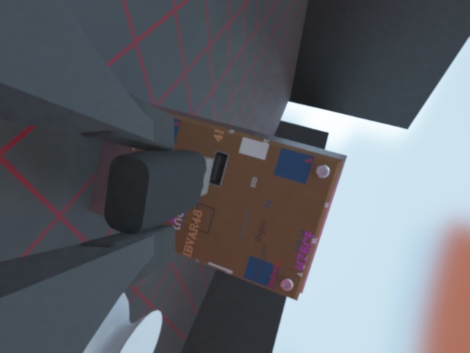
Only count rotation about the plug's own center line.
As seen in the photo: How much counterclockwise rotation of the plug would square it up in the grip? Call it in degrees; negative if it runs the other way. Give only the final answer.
15
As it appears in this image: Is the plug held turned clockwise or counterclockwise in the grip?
Clockwise
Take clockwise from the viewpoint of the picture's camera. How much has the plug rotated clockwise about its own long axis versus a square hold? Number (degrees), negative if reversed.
15
